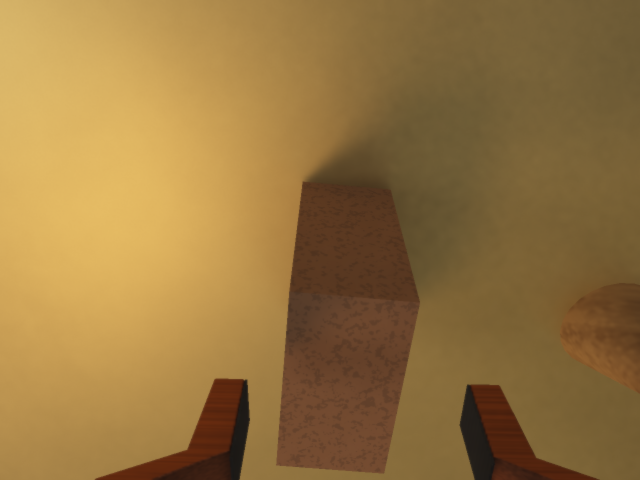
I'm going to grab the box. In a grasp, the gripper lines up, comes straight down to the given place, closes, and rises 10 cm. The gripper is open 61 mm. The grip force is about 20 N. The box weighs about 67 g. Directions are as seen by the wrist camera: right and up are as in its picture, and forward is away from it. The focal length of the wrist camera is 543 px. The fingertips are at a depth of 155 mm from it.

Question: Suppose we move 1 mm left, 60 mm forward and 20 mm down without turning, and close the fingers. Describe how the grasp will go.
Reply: It's held firmly, and lifts cleanly.

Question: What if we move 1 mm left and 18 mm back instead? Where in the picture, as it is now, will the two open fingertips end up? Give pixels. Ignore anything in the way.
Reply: [236, 420] and [478, 426]

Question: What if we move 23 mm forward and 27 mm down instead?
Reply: [257, 461] and [444, 466]

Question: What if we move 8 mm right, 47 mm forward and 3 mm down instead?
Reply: [286, 370] and [451, 374]
